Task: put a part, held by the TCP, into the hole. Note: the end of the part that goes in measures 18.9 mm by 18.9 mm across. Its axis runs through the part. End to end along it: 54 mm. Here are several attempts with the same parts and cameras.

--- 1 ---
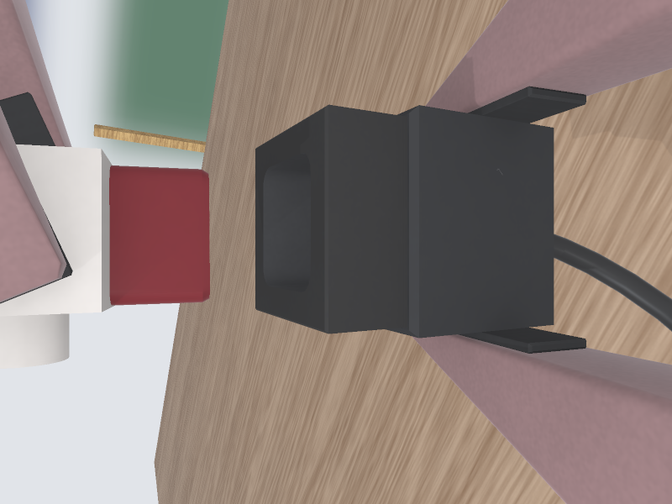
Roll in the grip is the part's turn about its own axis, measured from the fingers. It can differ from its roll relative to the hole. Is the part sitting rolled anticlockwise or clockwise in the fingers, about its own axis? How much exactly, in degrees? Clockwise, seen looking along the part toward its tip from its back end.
0°
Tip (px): (206, 238)
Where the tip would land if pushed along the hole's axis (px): (283, 239)
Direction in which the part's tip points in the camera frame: [0.95, -0.01, 0.30]

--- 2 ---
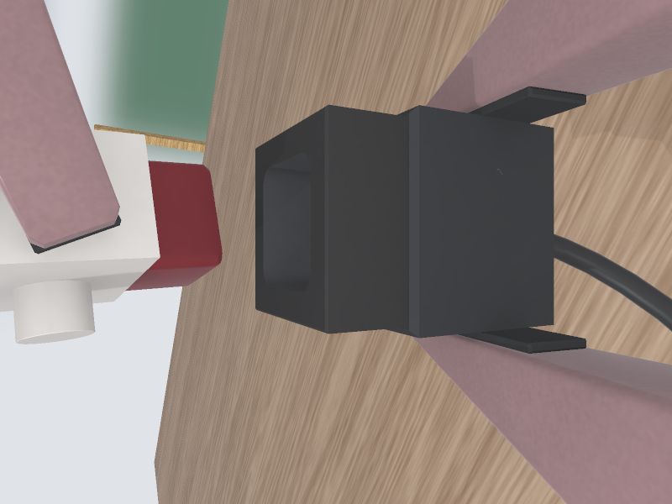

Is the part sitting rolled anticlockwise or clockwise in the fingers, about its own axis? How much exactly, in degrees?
0°
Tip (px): (198, 227)
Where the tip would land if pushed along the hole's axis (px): (252, 229)
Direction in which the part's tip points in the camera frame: [0.81, -0.04, 0.59]

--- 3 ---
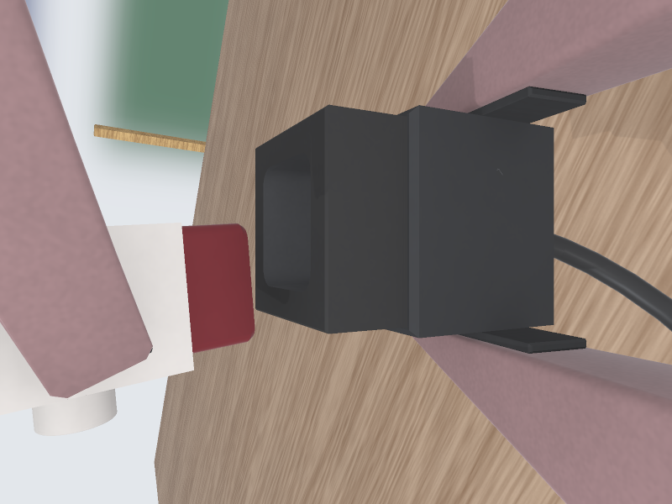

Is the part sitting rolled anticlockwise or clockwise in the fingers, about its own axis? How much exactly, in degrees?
0°
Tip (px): (227, 280)
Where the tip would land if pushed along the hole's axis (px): (271, 279)
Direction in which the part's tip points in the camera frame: [0.80, -0.08, 0.59]

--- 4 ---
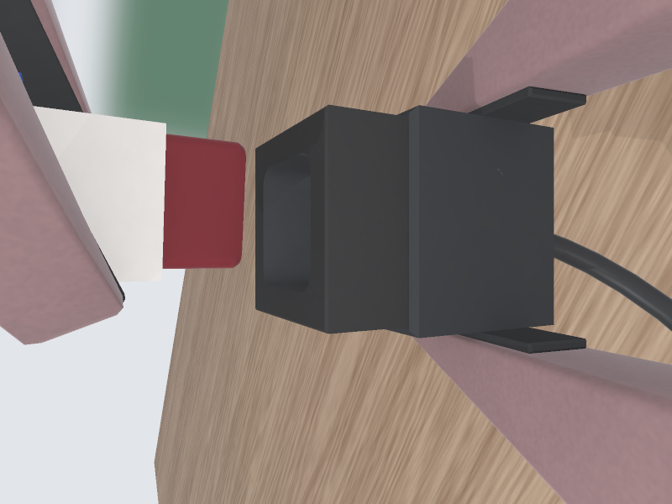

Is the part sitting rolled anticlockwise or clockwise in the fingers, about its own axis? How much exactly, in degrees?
Anticlockwise, 22°
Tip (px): (225, 204)
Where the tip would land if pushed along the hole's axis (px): (278, 207)
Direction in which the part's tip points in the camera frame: [0.87, 0.01, 0.50]

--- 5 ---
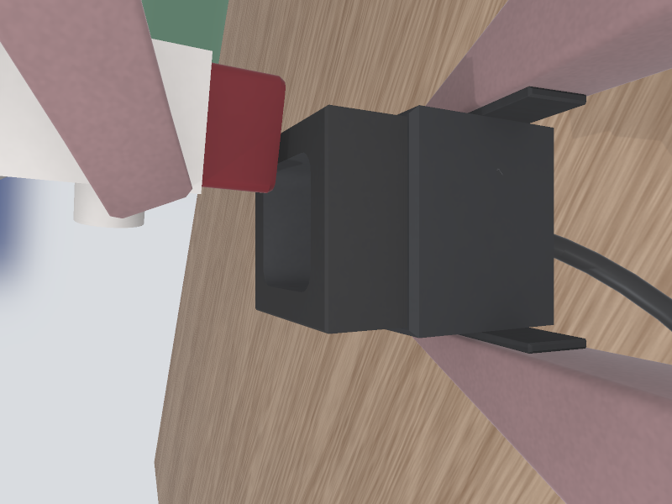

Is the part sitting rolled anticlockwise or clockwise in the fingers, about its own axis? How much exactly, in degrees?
Anticlockwise, 13°
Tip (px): (266, 135)
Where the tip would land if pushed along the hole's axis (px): (271, 136)
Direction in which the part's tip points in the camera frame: [0.91, 0.05, 0.40]
